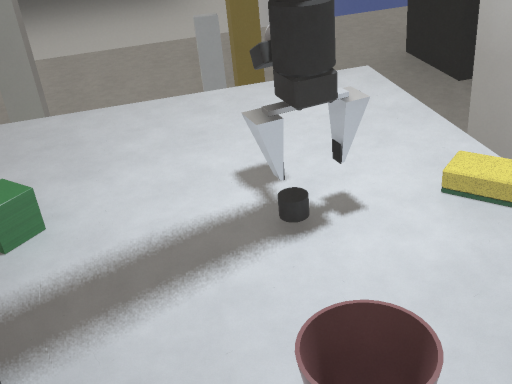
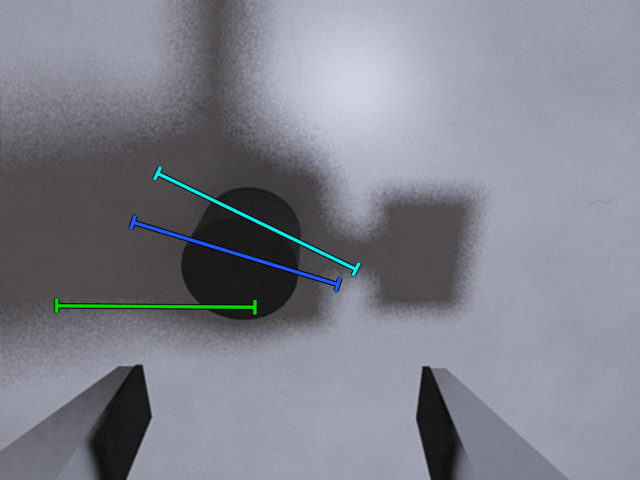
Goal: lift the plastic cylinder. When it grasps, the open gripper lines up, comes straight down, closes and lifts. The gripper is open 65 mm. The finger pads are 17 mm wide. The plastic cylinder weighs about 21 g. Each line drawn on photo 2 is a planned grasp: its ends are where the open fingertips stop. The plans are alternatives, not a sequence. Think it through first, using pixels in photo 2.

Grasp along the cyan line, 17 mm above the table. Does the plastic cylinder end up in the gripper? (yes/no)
Open fingertips: [157, 173] and [356, 269]
Way in: clear.
The fingers overlap it by 8 mm from their tips.
Width at the pads: 32 mm
Once gripped, the pads press on it about 20° from head-on.
Weight: about 21 g
Center of mass: [245, 251], 11 mm horizontally from the middle of where it's gripped
The pads can hold that.
Answer: yes

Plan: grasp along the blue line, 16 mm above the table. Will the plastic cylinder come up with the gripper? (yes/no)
Open fingertips: [133, 222] and [337, 284]
Way in: clear.
The fingers overlap it by 9 mm from their tips.
Width at the pads: 33 mm
Once gripped, the pads press on it head-on.
Weight: about 21 g
Center of mass: [245, 251], 1 mm horizontally from the middle of where it's gripped
The pads can hold that.
Answer: yes
